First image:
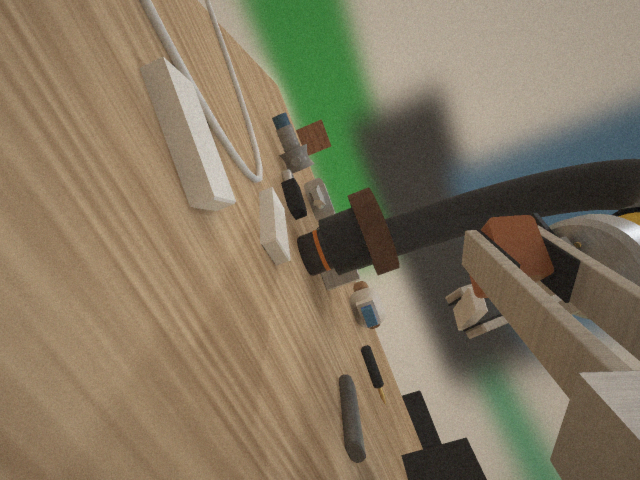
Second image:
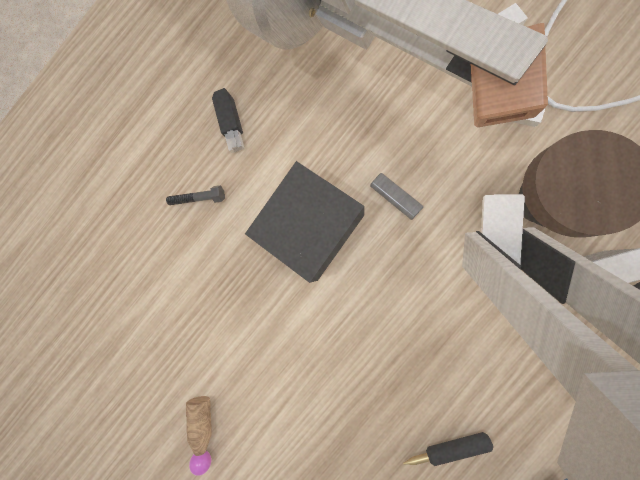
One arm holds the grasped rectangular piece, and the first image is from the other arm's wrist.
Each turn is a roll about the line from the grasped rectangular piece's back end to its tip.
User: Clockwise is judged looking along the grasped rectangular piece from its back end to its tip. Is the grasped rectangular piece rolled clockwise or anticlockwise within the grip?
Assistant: Anticlockwise
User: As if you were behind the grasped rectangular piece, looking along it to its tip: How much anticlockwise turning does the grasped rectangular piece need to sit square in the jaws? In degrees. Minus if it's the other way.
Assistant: -19
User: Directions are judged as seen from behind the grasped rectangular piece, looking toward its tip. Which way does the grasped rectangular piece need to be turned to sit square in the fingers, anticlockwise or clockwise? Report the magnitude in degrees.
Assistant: Clockwise, 19°
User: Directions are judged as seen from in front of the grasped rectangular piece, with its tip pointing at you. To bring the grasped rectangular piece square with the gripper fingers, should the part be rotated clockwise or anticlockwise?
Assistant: Anticlockwise
